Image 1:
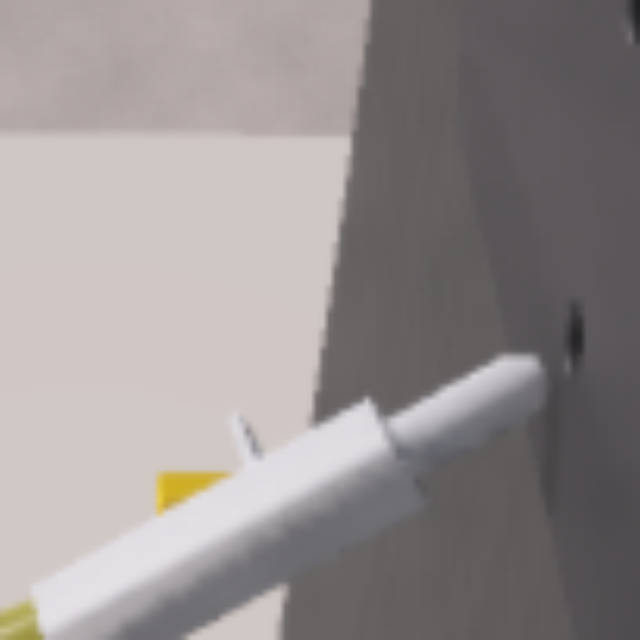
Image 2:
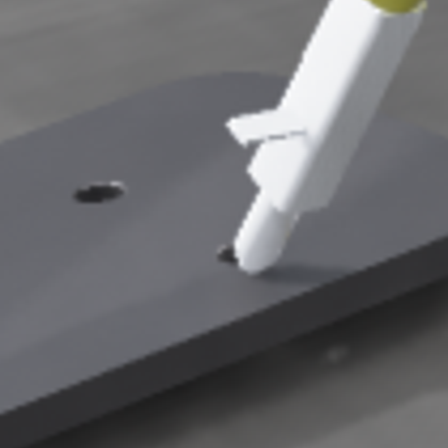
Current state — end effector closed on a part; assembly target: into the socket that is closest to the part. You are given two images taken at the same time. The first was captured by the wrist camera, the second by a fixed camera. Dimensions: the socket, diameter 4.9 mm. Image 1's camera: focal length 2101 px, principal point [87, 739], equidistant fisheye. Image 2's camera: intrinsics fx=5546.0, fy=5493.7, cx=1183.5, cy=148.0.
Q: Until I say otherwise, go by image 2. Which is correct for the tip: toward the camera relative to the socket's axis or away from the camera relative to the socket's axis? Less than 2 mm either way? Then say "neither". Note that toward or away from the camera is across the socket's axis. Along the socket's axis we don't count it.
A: toward
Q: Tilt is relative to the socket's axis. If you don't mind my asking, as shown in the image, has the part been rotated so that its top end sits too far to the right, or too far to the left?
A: Its top end sits 25° too far to the right.
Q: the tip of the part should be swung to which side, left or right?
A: right
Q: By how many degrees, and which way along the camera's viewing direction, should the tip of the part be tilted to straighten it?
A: 22° toward the camera
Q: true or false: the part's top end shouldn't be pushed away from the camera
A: false
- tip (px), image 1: [544, 372]
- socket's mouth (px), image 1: [573, 339]
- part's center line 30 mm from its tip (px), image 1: [144, 592]
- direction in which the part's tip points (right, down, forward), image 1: [0.84, -0.46, -0.28]
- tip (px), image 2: [250, 264]
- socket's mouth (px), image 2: [242, 252]
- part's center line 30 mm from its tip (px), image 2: [361, 39]
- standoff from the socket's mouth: 0.8 mm
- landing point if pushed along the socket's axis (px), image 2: [251, 271]
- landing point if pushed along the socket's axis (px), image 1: [555, 372]
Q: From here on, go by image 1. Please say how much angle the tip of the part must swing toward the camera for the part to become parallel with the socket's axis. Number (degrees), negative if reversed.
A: -12
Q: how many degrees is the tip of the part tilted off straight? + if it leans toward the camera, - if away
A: +12°
